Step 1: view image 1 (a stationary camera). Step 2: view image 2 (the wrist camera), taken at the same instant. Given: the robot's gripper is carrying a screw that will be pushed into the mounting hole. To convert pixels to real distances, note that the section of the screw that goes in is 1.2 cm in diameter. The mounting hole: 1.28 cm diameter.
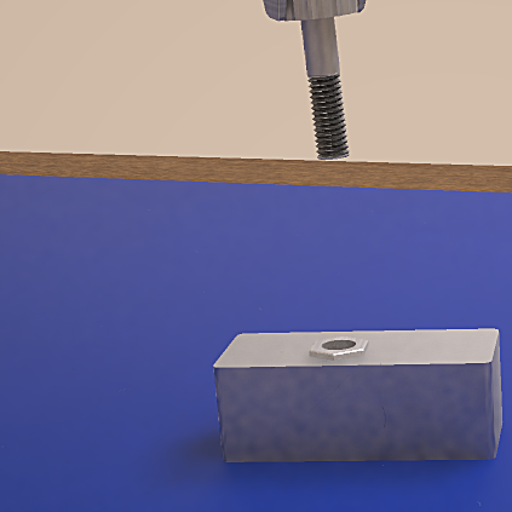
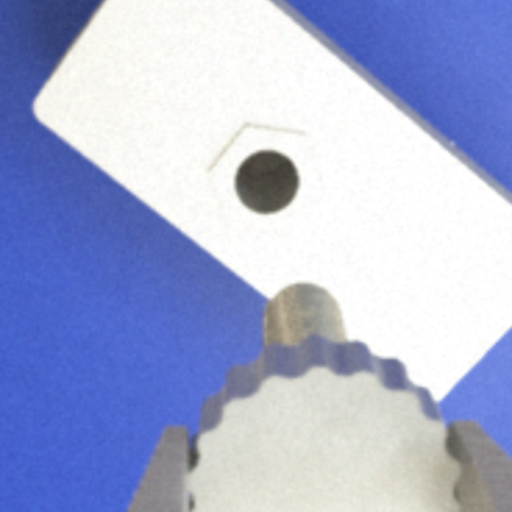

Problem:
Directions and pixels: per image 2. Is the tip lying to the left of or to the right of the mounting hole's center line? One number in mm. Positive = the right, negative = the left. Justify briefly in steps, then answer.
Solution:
Tip at (303, 318), mounting hole at (266, 182)
Gap along the axis ≈ 69.9 mm
Pushed straight in, it lands at (276, 195)
Its miss has a component of 10.7 px to the right
Scale that way ≈ 5.22 px/mm
Offset = 10.7 / 5.22 = 2.0 mm
Answer: 2.0
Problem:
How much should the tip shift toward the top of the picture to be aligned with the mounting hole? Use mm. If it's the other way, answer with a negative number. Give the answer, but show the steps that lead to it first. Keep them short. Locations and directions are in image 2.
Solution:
Tip at (303, 318), mounting hole at (266, 182)
Gap along the axis ≈ 69.9 mm
Pushed straight in, it lands at (276, 195)
Its miss has a component of 13.5 px toward the bottom of the picture
Scale that way ≈ 5.18 px/mm
Offset = 13.5 / 5.18 = 2.6 mm
Answer: 2.6
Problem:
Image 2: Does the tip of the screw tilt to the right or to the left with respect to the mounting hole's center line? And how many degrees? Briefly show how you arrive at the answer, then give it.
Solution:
Tip at (303, 318)
50 mm back along its center line: (318, 459)
If it were straight, that would be at (335, 469)
The difference has a component of 17.3 px to the left
At about 8.99 px/mm, that's 17.3 / 8.99 = 1.9 mm
Its rear end leans asin(1.9 / 50) = 2° that way, so its tip points to the right
Answer: Right, 2°
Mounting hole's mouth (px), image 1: (338, 344)
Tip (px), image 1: (333, 156)
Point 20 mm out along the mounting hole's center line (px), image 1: (334, 292)
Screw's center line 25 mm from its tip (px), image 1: (325, 86)
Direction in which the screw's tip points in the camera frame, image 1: [0.09, 0.95, 0.30]
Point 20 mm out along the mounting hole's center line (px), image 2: (272, 209)
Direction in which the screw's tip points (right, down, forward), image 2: [0.07, -0.43, 0.90]
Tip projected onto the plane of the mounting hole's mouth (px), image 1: (347, 345)
